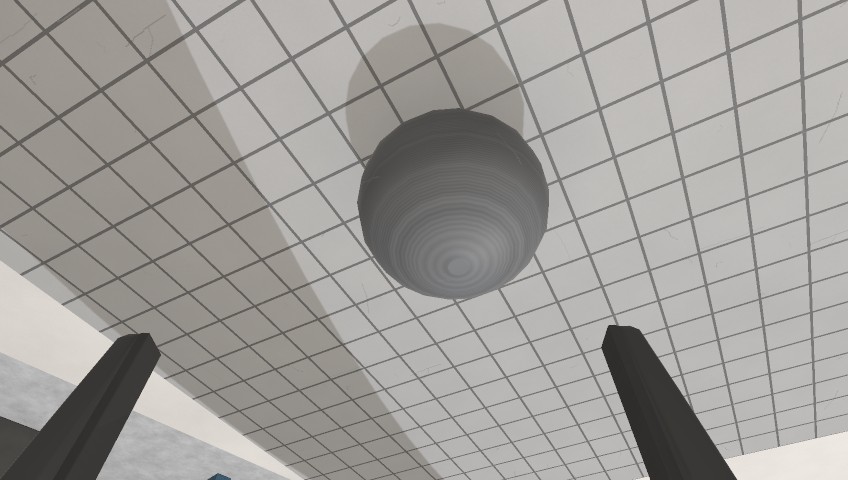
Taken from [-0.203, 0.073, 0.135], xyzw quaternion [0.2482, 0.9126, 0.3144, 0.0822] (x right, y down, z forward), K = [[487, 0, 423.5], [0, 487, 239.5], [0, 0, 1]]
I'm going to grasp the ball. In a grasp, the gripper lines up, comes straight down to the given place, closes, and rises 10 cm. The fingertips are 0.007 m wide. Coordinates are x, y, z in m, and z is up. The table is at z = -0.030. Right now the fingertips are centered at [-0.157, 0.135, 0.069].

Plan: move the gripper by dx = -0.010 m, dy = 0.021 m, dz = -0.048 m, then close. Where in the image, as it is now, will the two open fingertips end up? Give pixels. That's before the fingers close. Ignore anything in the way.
[304, 247] and [609, 241]

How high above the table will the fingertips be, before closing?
0.051 m

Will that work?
No

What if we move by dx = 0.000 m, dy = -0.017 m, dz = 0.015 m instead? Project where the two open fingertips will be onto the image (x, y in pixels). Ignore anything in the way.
[31, 355] and [598, 345]

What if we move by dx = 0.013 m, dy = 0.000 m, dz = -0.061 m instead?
[212, 202] and [504, 197]

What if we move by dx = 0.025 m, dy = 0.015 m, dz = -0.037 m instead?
[193, 302] and [501, 297]
